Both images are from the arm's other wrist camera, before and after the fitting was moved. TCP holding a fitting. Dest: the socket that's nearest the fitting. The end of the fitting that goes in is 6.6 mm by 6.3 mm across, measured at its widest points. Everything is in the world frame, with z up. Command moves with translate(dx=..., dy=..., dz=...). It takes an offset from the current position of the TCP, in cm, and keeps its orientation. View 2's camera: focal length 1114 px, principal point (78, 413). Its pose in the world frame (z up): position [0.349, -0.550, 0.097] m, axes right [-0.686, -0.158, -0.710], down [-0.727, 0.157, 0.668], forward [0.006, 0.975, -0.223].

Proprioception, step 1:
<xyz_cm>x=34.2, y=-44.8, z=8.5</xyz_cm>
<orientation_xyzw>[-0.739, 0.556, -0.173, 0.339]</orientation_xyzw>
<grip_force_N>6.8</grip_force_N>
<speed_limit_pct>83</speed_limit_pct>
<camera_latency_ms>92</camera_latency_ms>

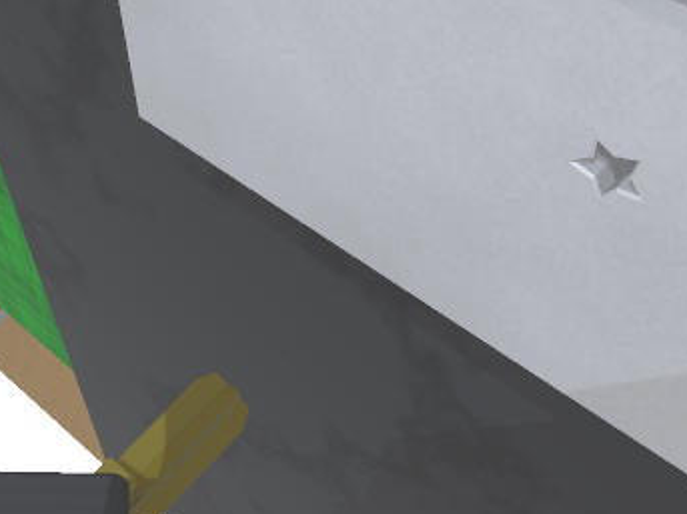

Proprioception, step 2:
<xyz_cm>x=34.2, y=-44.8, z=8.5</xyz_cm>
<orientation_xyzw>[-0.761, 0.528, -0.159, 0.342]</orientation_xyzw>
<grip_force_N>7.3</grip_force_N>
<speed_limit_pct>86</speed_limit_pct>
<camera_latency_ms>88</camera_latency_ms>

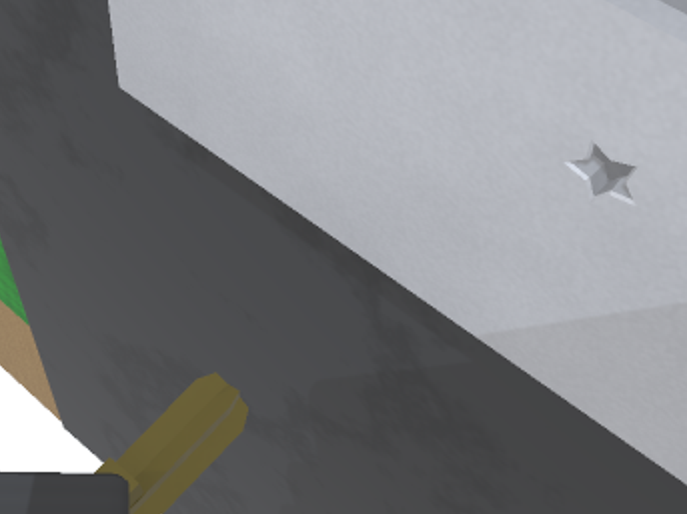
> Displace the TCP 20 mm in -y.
translate(dx=0.0, dy=-2.0, dz=0.0)
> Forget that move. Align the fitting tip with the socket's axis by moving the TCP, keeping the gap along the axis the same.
translate(dx=-1.0, dy=-0.3, dz=0.0)
